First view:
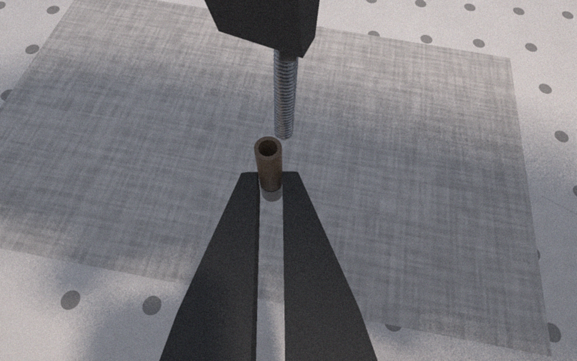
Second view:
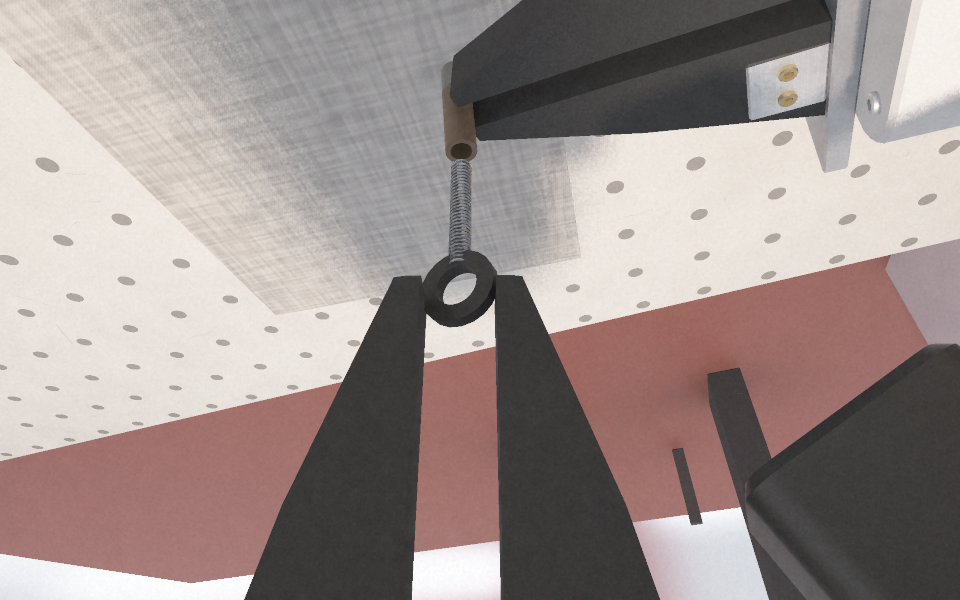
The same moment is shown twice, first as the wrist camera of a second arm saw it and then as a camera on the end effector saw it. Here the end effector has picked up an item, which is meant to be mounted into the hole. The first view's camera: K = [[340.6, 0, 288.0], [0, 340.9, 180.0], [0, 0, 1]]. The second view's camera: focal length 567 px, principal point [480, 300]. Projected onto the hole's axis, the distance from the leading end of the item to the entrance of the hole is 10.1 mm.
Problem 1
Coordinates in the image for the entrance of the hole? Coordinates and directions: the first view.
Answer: [267, 148]

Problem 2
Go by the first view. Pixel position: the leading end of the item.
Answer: [283, 133]

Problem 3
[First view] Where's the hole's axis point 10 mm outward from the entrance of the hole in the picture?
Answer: [266, 128]

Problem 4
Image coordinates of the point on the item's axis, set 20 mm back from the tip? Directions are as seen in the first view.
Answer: [285, 74]

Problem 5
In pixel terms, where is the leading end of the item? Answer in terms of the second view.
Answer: [461, 166]

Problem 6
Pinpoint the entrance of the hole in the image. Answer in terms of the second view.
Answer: [461, 151]

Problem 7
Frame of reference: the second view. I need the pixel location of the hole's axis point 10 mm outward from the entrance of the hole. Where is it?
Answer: [463, 180]

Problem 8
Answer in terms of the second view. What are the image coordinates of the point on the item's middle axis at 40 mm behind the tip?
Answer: [458, 311]

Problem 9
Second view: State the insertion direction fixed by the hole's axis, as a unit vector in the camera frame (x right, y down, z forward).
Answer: [-0.07, -0.85, 0.53]

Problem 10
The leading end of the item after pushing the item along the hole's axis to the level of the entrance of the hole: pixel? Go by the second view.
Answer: [459, 136]

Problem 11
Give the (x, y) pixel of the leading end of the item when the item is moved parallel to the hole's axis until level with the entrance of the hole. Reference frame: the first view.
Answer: [283, 152]

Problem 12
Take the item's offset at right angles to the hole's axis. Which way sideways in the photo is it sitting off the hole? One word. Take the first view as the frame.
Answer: right

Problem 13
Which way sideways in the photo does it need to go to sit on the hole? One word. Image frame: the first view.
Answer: left

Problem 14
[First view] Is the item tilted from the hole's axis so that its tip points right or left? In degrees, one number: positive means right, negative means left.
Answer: -2

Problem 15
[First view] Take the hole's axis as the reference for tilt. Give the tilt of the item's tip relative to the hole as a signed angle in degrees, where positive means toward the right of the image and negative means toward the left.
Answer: -2°

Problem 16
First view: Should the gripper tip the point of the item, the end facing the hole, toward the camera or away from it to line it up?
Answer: Away from it

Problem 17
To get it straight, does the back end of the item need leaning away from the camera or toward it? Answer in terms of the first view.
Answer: Toward the camera

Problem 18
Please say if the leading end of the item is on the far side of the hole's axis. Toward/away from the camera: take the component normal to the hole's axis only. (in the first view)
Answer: No

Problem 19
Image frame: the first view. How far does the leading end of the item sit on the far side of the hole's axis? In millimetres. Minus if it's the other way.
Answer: -1.9
